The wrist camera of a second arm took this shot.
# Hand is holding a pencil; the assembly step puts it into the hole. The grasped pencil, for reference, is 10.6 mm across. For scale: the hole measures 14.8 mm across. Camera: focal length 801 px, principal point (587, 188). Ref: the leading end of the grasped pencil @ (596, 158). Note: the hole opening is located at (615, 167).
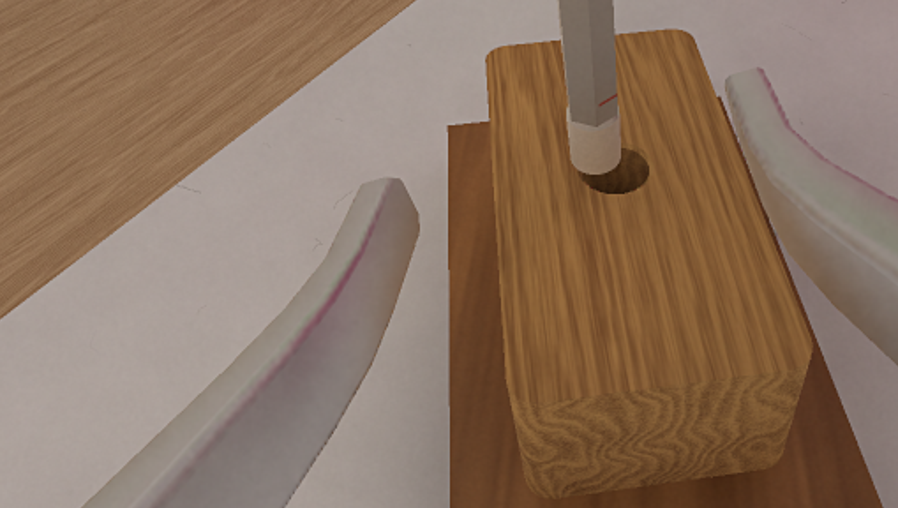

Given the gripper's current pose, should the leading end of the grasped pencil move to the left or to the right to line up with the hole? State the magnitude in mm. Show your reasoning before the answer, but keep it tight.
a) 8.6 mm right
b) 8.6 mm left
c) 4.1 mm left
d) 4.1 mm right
Leading end at (596, 158), hole at (615, 167)
Gap along the axis ≈ 5.5 mm
Pushed straight in, it lands at (596, 177)
Its miss has a component of 18.9 px to the left
Scale that way ≈ 4.62 px/mm
Offset = 18.9 / 4.62 = 4.1 mm
Final answer: d

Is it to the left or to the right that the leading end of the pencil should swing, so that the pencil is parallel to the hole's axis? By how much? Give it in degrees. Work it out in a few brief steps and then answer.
Leading end at (596, 158)
30 mm back along its center line: (588, 47)
If it were straight, that would be at (592, 39)
The difference has a component of 4.0 px to the left
At about 5.47 px/mm, that's 4.0 / 5.47 = 0.7 mm
Its rear end leans asin(0.7 / 30) = 1° that way, so its leading end points to the right
Final answer: 1 degree left

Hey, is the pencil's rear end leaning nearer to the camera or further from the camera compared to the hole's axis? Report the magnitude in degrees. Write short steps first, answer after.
Leading end at (596, 158)
30 mm back along its center line: (588, 47)
If it were straight, that would be at (592, 39)
The difference has a component of 7.9 px nearer to the camera
At about 3.16 px/mm, that's 7.9 / 3.16 = 2.5 mm
Its rear end leans asin(2.5 / 30) = 5° that way, so its leading end points further from the camera
Final answer: 5 degrees nearer

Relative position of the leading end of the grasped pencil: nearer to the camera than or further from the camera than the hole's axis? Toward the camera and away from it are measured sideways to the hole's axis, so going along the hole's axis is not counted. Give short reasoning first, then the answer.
Leading end at (596, 158), hole at (615, 167)
Gap along the axis ≈ 5.5 mm
Pushed straight in, it lands at (596, 177)
Its miss has a component of 9.8 px nearer to the camera
Scale that way ≈ 3.2 px/mm
Offset = 9.8 / 3.2 = 3.1 mm
Final answer: Nearer

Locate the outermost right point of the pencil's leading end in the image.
(616, 158)

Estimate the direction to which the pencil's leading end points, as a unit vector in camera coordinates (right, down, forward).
[0.06, 0.65, 0.76]

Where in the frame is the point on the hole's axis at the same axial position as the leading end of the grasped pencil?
(615, 148)
